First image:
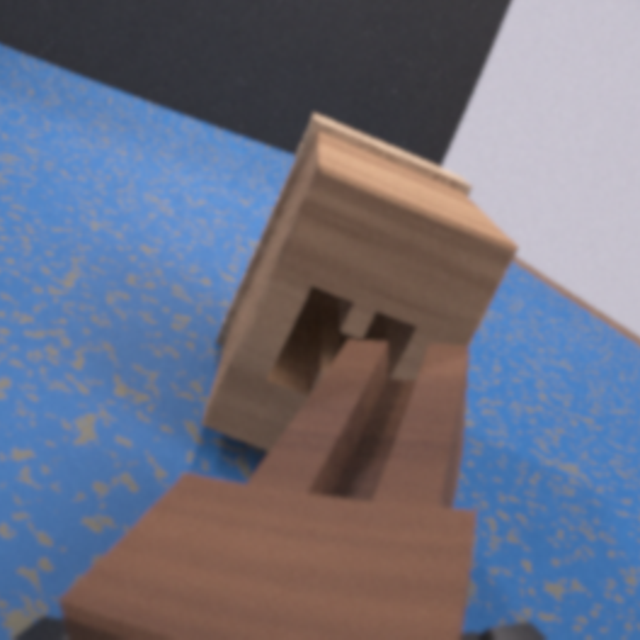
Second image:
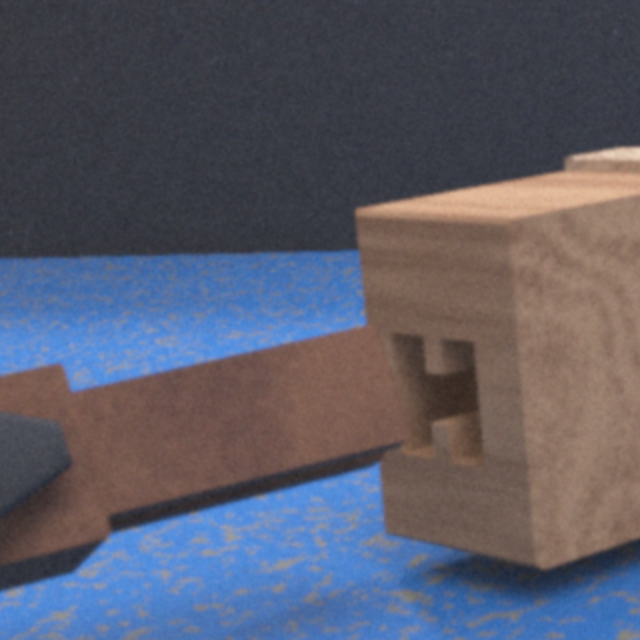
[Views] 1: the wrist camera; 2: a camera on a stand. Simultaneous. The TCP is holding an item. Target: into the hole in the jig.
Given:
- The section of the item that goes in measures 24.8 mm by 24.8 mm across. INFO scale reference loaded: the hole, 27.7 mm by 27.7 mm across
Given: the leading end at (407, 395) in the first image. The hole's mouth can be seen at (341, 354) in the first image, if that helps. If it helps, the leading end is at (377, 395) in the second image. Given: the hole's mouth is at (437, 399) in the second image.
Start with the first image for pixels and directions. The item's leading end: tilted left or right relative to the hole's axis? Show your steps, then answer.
Leading end at (407, 395)
50 mm back along its center line: (354, 530)
If it were straight, that would be at (447, 547)
The difference has a component of 88.3 px left
At about 6.96 px/mm, that's 88.3 / 6.96 = 12.7 mm
Its tail end leans asin(12.7 / 50) = 15° that way, so its leading end points right
Answer: right
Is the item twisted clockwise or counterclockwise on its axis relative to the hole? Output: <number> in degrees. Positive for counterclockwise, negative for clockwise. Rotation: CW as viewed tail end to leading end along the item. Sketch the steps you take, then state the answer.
Across its leading end, its midline runs from (355, 391) to (461, 397)
Matched to the hole, that would run from (360, 371) to (455, 417)
So it's rolled about 25° counterclockwise
Answer: 25
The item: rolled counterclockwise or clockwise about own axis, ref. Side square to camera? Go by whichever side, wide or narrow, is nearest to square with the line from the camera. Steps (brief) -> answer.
Across its leading end, its midline runs from (355, 391) to (461, 397)
Square to the camera, that would run from (357, 378) to (458, 410)
So it's rolled about 16° counterclockwise
Answer: counterclockwise
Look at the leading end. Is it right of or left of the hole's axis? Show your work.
Leading end at (407, 395), hole at (341, 354)
Gap along the axis ≈ 25.3 mm
Pushed straight in, it lands at (395, 346)
Its miss has a component of 54.2 px right
Scale that way ≈ 4.14 px/mm
Offset = 54.2 / 4.14 = 13.1 mm
Answer: right
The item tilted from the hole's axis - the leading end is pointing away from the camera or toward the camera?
away
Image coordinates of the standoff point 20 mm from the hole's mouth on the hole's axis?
(344, 392)
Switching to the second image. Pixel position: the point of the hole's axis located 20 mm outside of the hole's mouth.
(366, 417)
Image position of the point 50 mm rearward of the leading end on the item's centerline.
(149, 450)
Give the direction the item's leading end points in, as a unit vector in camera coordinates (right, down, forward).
[0.89, -0.20, 0.41]
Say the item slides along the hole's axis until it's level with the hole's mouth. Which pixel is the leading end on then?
(468, 372)
